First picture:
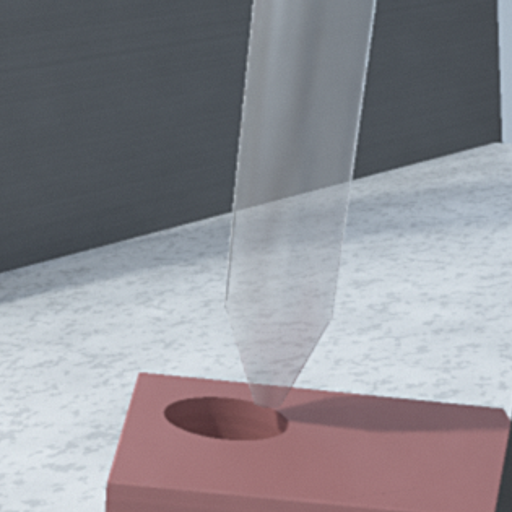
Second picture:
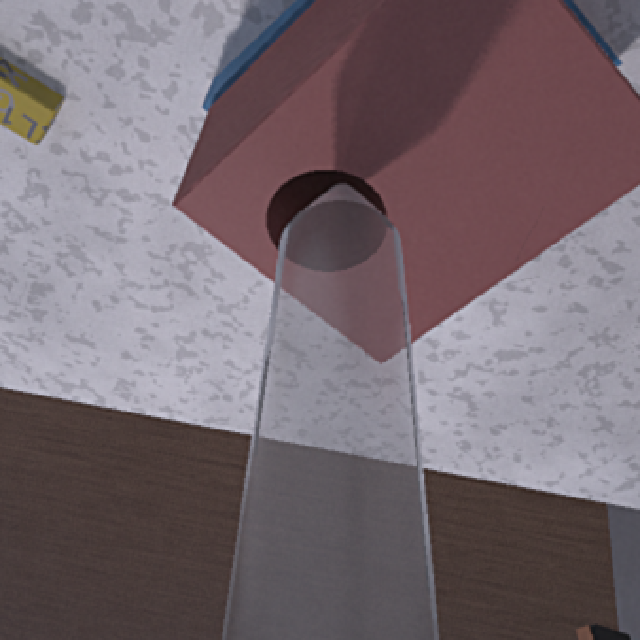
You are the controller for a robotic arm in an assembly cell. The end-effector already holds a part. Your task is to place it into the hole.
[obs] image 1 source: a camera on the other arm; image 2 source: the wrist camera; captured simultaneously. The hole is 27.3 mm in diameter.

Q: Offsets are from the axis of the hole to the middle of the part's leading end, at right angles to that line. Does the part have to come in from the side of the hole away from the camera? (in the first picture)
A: Yes

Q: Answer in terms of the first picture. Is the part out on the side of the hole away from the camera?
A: Yes

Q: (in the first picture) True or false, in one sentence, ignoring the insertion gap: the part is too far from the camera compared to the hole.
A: True, it is too far from the camera.

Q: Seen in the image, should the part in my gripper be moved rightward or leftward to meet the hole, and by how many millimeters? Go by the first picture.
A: Leftward, 8.5 mm

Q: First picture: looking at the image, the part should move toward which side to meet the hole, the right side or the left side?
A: the left side

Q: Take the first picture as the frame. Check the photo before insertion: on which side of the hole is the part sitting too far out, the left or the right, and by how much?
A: The right, 8.5 mm
